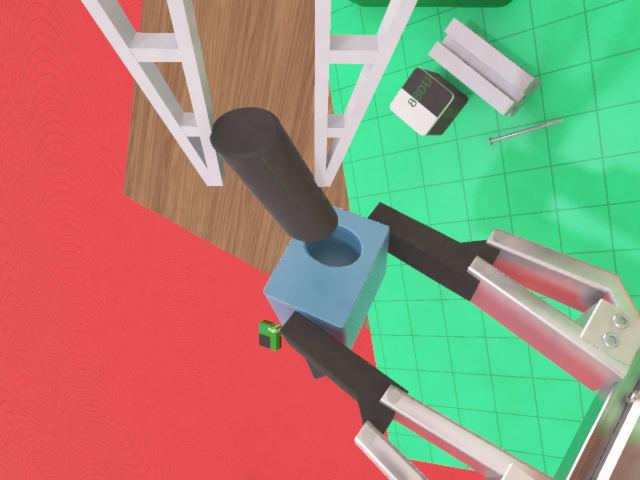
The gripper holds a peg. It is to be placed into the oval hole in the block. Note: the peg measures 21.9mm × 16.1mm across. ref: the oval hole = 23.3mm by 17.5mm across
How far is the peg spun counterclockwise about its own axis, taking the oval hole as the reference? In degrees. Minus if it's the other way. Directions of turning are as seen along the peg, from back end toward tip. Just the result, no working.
-2.0

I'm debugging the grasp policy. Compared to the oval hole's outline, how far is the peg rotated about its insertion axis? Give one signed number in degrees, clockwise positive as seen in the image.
2.0°
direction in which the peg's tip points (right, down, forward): [0.33, 0.44, 0.83]
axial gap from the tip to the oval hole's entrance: 26.8 mm
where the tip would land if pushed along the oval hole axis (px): [317, 253]

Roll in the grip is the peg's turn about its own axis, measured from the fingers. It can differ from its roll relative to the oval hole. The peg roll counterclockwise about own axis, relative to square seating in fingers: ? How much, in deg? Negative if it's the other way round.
-28.3
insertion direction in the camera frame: [0.09, 0.43, 0.90]
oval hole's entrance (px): [332, 244]

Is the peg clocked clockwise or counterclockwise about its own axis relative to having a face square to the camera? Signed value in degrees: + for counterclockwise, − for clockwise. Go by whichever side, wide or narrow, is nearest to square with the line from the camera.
30.3
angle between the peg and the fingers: 22.1°

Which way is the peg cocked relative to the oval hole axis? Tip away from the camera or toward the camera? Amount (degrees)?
toward, 4.3°

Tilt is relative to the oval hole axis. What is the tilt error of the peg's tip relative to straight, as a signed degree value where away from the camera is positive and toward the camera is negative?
-4.3°

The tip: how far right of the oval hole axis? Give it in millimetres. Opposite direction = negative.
-6.6

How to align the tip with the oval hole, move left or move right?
right

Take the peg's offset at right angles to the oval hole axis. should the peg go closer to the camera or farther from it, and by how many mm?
farther from the camera, 2.6 mm

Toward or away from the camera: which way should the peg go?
Away from the camera

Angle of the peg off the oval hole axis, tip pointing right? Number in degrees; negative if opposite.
13.7

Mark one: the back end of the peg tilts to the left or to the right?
left
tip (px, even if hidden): [309, 220]
